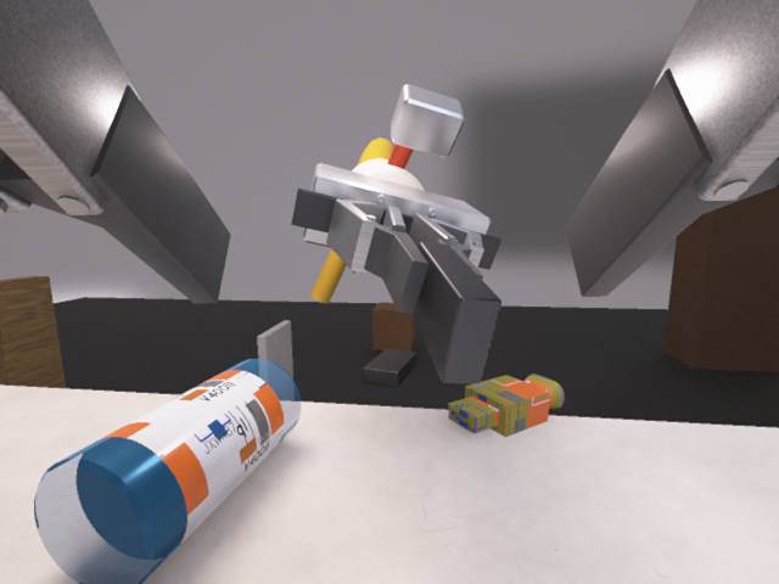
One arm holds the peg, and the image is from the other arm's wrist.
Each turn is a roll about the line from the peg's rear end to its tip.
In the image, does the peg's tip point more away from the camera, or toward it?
toward
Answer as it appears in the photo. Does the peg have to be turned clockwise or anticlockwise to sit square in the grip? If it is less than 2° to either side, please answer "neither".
clockwise
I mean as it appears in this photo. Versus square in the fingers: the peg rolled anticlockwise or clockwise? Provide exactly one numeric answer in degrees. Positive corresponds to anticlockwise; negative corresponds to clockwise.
+8
